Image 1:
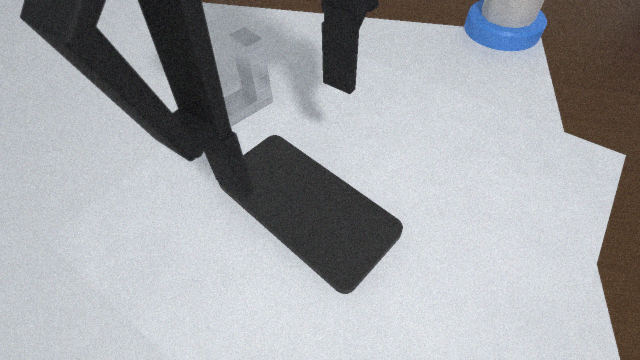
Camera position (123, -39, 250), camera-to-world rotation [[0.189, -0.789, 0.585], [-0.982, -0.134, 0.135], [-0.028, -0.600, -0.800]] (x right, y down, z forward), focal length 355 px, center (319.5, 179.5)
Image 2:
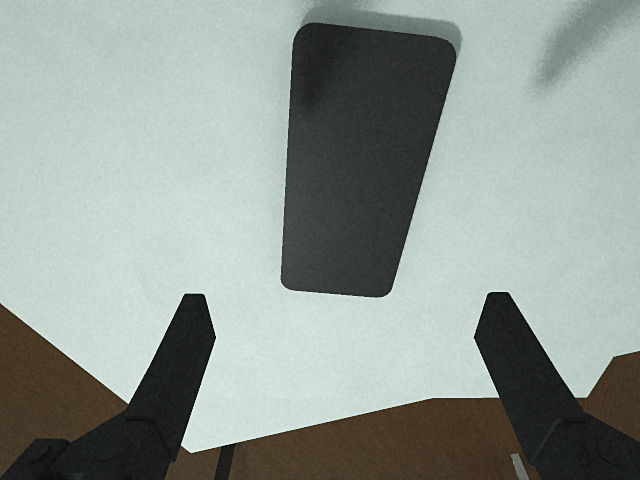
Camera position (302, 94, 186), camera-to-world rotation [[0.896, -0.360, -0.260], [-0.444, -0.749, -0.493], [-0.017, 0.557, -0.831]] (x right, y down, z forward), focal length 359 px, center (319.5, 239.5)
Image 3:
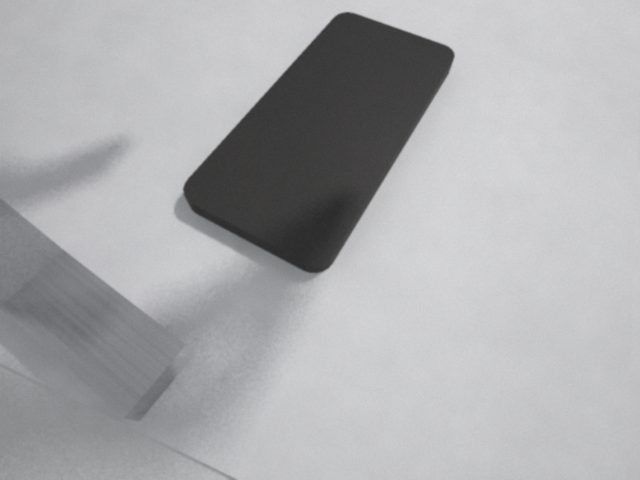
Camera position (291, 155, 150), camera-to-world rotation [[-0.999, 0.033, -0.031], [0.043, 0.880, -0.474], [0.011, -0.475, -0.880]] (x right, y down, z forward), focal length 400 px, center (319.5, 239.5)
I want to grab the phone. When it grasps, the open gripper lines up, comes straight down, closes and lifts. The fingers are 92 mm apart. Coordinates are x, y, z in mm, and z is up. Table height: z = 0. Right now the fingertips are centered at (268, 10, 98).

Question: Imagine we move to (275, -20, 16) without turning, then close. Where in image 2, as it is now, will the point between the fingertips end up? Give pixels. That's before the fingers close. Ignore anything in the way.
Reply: (370, 241)

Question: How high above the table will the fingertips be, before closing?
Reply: 16 mm

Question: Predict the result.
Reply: The fingers miss it, and close on air.
